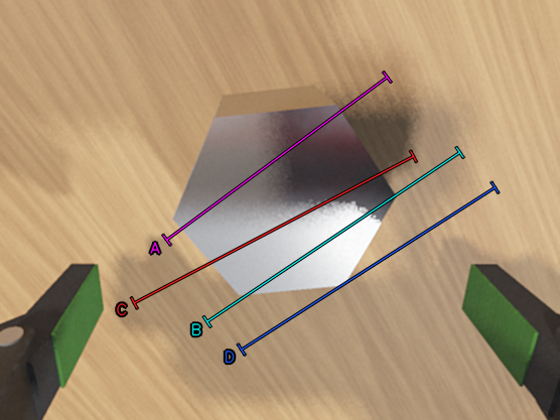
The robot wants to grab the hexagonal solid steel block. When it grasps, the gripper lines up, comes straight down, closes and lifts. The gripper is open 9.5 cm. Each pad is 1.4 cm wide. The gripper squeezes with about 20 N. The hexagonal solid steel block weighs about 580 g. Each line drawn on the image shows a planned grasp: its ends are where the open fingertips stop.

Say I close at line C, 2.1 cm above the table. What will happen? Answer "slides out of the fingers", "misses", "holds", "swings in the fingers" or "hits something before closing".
holds
